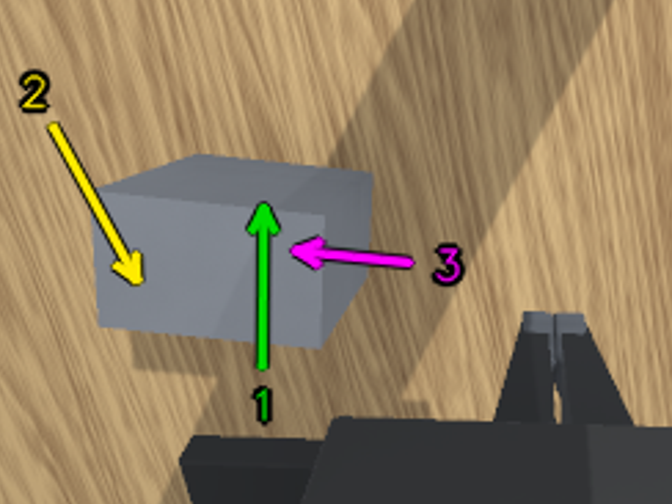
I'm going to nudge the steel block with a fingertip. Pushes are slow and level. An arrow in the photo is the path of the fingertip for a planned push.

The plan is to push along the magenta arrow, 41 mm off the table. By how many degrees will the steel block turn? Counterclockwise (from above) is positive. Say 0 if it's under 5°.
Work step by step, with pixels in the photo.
The push goes from [409, 262] to [296, 250].
In the photo, it goes mostly left.
The center of mass is at [252, 240]. Projected to the push's height, it's at [245, 245].
The push's line passes through the center of mass.
Pushing left, through the center of mass, slides it with almost no turn.
Answer: 0
